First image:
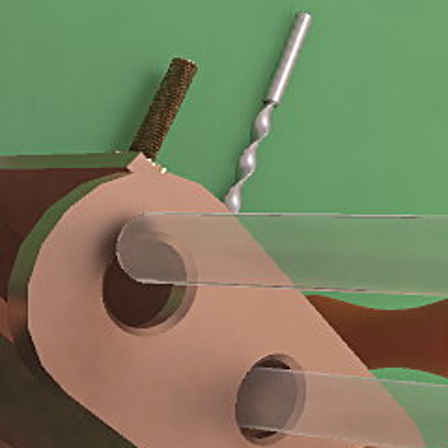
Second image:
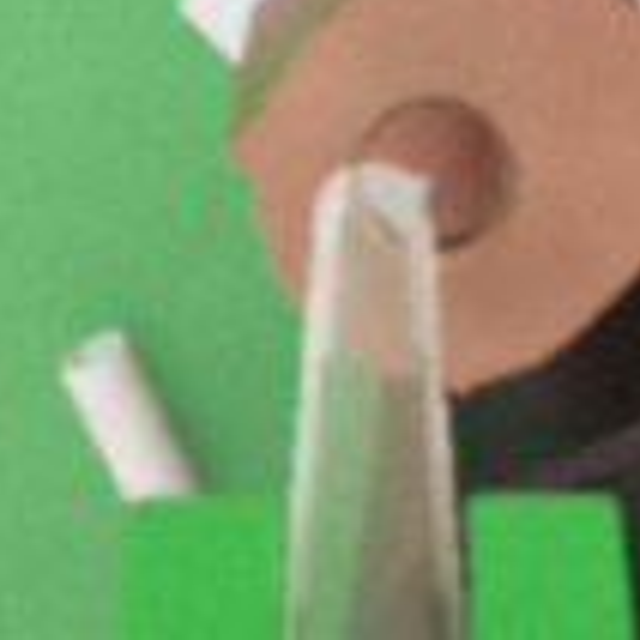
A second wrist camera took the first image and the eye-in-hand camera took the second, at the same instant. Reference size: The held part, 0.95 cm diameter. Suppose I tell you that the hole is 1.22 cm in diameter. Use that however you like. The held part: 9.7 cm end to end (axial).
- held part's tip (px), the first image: [145, 247]
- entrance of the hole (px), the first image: [152, 283]
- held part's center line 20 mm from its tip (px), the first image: [267, 250]
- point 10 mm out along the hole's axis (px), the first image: [205, 286]
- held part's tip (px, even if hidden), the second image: [372, 217]
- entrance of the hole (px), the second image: [435, 183]
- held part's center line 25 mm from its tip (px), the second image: [372, 333]
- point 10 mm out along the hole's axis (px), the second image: [438, 233]
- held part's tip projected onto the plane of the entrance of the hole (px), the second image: [372, 210]
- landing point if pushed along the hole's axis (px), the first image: [137, 246]

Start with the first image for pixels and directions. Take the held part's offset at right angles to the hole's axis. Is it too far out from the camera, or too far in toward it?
Too far in toward the camera, 2.8 mm.

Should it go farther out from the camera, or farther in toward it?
Farther out from the camera, 2.8 mm.

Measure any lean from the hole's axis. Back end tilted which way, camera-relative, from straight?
Away from the camera.

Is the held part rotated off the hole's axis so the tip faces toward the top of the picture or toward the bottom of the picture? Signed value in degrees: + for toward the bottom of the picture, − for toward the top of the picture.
0

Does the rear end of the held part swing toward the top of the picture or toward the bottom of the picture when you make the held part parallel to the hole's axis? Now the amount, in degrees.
0°
